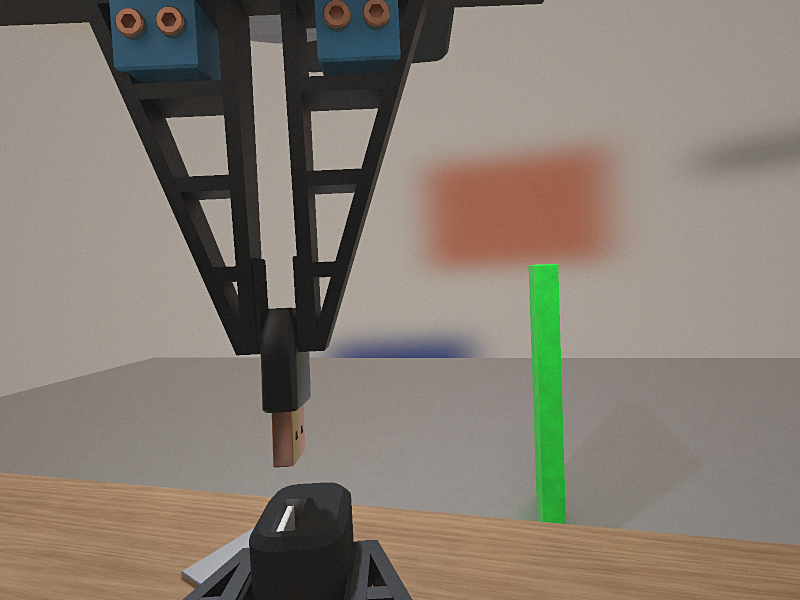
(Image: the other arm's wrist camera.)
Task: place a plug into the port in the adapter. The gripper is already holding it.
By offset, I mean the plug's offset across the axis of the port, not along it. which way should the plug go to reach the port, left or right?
left
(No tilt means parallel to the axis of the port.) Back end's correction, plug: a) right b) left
b
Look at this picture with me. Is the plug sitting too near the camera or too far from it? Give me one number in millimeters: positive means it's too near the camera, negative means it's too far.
-6.9 mm
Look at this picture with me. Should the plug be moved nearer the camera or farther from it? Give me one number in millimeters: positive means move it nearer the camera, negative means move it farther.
+6.9 mm
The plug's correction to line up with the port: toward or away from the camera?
Toward
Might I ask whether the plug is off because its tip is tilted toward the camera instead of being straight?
Yes
